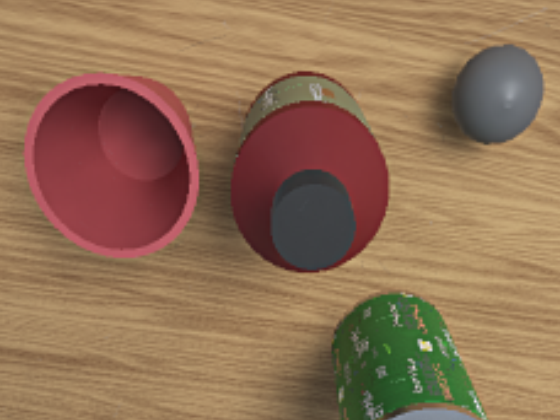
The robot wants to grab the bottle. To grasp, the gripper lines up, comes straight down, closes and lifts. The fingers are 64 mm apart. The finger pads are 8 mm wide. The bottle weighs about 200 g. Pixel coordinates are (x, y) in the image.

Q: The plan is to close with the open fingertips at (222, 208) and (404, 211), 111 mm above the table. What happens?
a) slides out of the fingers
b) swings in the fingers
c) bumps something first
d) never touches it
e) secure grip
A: e
